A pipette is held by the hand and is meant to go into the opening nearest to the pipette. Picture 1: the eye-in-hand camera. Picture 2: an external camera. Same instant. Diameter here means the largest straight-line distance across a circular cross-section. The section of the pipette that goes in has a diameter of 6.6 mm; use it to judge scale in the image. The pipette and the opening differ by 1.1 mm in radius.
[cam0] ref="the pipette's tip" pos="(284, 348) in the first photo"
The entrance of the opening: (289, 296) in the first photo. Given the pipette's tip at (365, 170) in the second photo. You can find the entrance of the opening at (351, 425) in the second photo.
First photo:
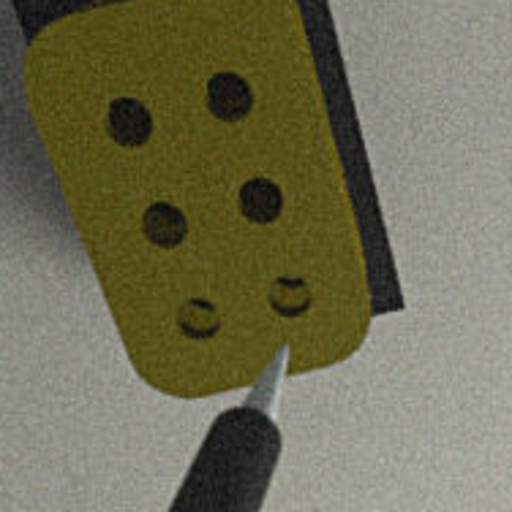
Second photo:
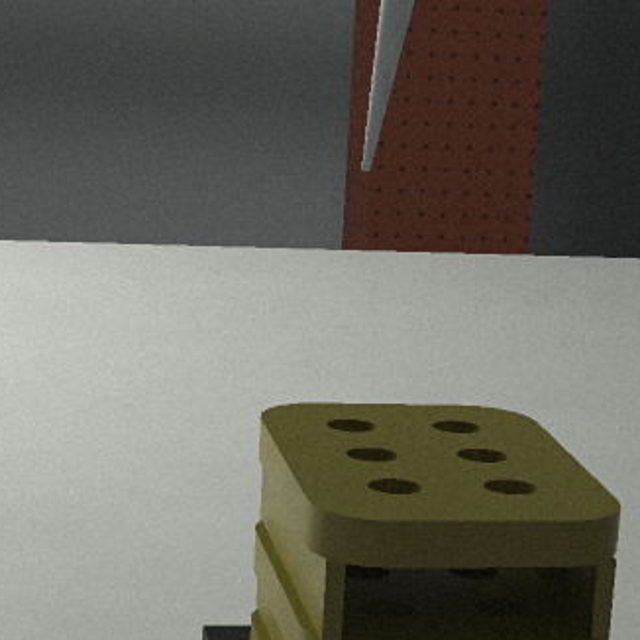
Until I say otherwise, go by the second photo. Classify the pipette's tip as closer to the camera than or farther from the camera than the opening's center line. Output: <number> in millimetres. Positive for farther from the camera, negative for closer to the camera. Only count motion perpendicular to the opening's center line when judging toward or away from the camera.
-5
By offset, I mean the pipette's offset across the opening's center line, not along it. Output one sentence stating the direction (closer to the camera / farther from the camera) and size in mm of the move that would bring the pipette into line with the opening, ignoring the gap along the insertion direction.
Move it 5 mm farther from the camera.
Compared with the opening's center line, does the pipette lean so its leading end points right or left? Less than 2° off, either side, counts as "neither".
Left
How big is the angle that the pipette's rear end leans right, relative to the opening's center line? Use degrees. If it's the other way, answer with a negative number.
7.3
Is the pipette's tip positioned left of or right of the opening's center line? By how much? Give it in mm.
0 mm
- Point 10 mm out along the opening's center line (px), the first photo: (289, 311)
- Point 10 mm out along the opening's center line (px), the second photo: (354, 369)
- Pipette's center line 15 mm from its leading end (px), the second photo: (382, 80)
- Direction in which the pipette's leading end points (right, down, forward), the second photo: [-0.21, 0.94, 0.28]
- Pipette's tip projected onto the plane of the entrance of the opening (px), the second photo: (350, 432)
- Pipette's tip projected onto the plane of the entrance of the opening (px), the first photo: (288, 273)
